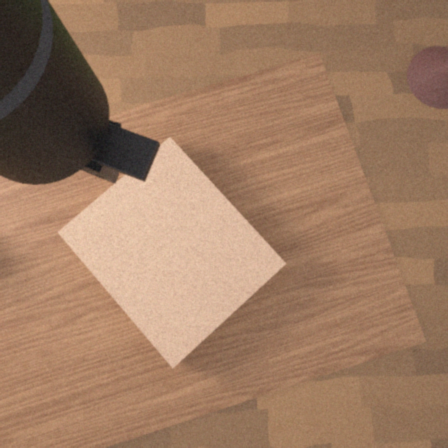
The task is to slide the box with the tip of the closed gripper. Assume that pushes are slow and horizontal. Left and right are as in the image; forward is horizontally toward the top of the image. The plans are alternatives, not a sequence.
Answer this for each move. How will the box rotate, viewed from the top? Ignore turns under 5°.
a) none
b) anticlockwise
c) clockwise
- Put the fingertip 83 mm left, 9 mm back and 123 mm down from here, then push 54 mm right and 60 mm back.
b
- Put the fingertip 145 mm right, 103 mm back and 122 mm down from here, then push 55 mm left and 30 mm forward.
a
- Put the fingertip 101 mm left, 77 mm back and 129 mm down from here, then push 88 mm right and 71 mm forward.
c
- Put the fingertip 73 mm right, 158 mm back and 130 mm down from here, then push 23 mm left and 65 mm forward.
a
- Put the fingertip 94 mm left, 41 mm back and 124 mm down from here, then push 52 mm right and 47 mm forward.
c
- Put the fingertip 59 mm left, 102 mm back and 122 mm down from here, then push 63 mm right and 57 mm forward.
c
